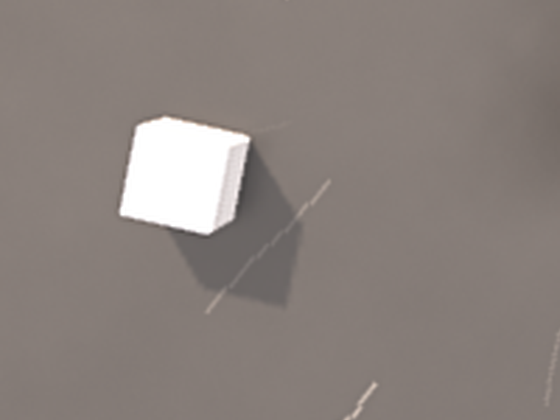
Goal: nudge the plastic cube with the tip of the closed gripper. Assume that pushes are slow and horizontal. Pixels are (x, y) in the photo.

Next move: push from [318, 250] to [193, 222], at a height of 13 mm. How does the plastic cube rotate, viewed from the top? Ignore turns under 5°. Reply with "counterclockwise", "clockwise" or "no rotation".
clockwise
